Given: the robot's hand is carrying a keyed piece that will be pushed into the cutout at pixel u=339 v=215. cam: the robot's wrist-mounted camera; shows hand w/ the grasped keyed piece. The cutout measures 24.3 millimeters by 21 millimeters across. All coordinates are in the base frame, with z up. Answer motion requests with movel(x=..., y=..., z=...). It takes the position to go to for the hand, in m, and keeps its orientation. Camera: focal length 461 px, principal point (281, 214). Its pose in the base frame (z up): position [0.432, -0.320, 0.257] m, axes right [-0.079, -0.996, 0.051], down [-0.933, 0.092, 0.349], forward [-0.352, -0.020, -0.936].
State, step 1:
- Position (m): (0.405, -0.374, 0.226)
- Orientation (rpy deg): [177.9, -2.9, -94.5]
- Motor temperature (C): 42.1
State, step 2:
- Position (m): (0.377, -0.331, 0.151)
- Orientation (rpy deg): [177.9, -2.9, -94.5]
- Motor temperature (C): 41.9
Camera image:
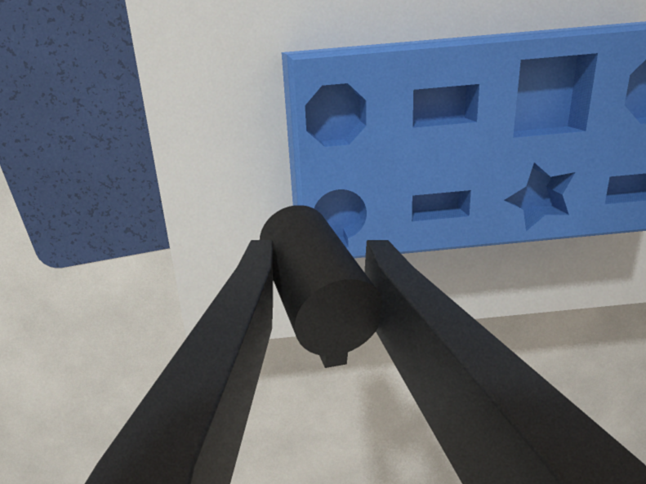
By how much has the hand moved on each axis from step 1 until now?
(-0.028, 0.043, -0.075)

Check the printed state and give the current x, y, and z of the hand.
(0.377, -0.331, 0.151)

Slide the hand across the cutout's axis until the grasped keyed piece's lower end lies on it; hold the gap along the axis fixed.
movel(x=0.365, y=-0.351, z=0.151)
